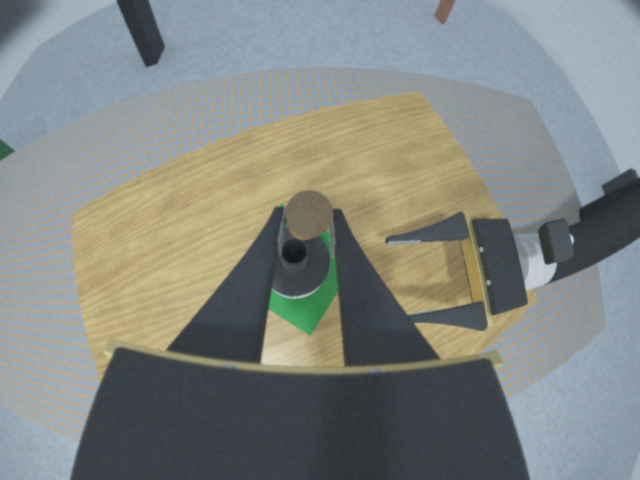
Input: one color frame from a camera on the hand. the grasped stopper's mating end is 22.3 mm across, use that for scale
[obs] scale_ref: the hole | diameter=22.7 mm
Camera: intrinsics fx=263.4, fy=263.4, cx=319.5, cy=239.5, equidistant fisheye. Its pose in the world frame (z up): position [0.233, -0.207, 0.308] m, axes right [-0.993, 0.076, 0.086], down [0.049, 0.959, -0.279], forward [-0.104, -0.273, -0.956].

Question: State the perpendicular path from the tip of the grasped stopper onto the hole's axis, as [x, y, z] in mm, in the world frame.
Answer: [6.9, -1.1, 0.0]
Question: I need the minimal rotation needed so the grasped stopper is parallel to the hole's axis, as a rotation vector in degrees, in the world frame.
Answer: [12, 2, 0]
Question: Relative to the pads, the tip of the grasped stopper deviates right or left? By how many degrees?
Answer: 5.2 degrees left
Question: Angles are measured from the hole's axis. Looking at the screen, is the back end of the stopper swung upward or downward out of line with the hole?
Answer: downward
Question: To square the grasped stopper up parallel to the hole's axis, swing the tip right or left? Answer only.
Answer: right
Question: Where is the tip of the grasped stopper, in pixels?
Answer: [304, 222]
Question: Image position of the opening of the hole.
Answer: [293, 251]
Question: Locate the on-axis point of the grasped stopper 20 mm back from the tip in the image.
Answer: [307, 217]
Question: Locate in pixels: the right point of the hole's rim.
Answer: [306, 251]
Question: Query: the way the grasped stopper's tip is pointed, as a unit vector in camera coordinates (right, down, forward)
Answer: [-0.14, 0.07, 0.99]
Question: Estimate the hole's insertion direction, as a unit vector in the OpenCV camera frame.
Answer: [-0.09, 0.28, 0.96]
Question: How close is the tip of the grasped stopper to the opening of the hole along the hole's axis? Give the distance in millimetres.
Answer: Hard to tell when looking along the axis: roughly 55 to 79 mm. A side view would help.
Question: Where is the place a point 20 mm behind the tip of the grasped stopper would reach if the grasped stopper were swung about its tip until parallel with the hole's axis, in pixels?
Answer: [305, 210]
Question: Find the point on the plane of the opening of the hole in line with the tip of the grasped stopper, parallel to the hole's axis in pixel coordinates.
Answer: [301, 251]
